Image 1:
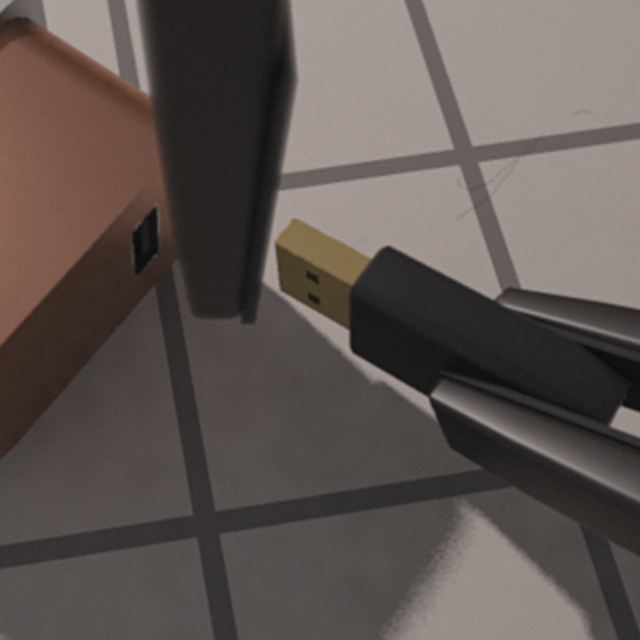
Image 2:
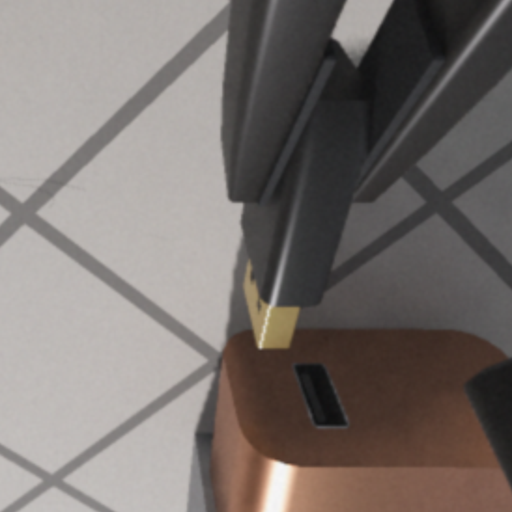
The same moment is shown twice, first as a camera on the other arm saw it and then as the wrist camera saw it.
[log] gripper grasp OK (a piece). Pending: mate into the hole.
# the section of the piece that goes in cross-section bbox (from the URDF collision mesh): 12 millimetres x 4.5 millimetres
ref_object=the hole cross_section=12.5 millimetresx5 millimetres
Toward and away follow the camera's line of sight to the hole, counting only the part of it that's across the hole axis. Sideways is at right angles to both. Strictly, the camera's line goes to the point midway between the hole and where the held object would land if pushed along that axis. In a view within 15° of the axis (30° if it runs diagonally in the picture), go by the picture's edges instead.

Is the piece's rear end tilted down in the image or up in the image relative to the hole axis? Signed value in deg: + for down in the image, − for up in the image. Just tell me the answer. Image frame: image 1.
-4

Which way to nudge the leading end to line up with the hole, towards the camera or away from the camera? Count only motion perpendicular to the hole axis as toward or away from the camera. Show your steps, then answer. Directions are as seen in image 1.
Image 1: leading end at (285, 254), hole at (145, 242)
Image 2: leading end at (265, 316), hole at (319, 393)
Let g be the gap along the axis, d the offset away from image 1's camera, and s the offset downward in image 1
s ≈ -8.8 mm
In image 1 it looks 15.7 mm out along the axis: 0.95 g + 0.31 d + 0.01 s = 15.7
In image 2 it looks -9.8 mm across the axis (right is positive): -0.75 d + 0.66 s = -9.8
Solving: g = 14.9 mm, d = 5.3 mm
So: Towards

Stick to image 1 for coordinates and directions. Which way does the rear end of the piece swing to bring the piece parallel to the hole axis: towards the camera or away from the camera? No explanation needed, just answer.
Away
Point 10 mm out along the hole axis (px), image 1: (208, 285)
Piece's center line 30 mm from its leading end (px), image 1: (500, 373)
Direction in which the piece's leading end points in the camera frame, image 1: [-0.77, -0.46, 0.44]
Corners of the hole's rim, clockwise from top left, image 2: (293, 364), (323, 364), (348, 426), (315, 426)
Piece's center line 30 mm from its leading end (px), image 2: (301, 157)
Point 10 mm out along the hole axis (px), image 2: (330, 347)
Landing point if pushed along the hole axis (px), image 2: (253, 386)
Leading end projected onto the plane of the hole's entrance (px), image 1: (193, 193)
